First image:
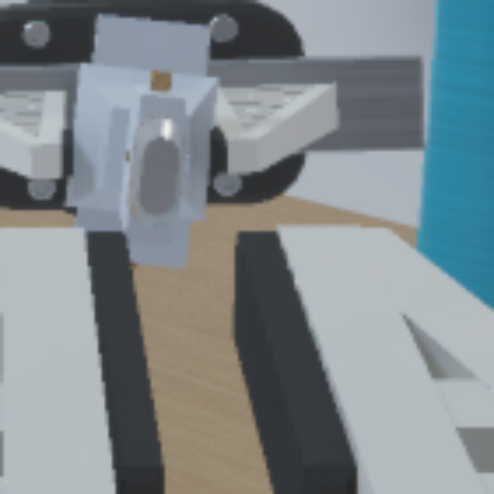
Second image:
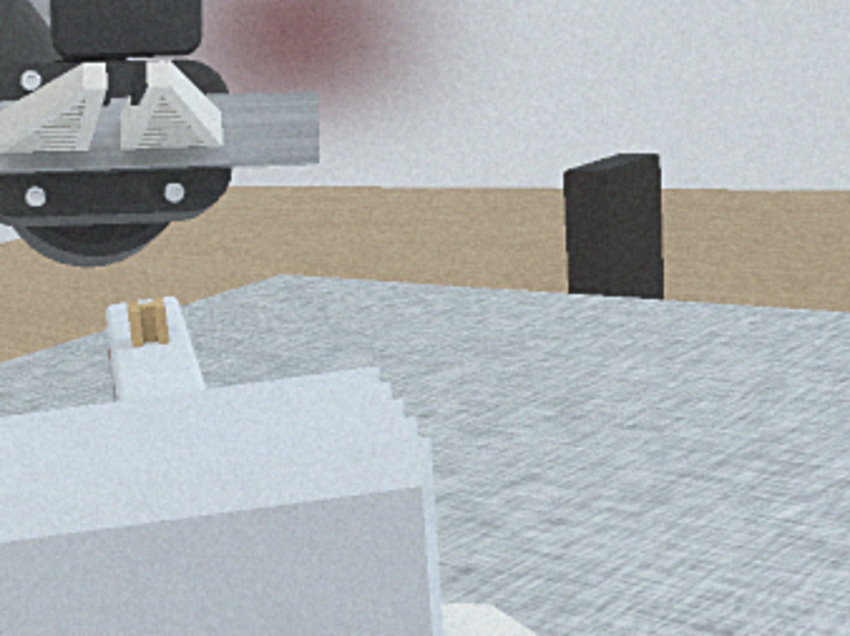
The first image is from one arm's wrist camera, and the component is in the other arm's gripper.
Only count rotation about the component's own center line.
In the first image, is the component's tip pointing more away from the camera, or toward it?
toward
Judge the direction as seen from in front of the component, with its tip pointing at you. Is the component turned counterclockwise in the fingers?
no
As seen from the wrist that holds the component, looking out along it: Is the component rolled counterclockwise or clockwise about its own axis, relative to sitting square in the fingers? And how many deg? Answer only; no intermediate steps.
counterclockwise, 8 deg
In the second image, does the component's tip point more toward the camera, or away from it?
away
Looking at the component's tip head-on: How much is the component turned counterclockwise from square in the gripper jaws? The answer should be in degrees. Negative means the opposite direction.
-8
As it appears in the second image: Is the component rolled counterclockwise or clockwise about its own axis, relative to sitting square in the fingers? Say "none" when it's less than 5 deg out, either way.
counterclockwise
